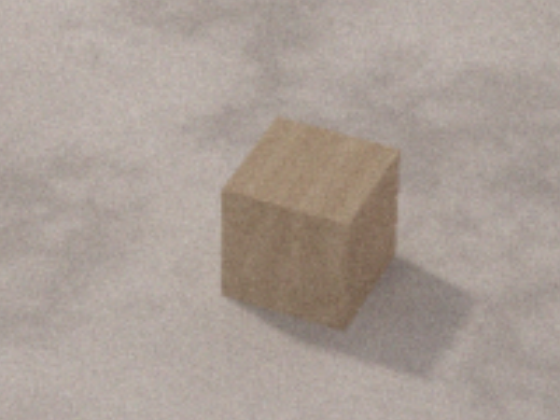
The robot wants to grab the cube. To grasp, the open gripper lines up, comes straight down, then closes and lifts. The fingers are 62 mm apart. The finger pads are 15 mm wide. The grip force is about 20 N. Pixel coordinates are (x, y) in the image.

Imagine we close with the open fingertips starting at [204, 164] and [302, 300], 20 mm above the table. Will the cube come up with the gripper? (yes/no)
no
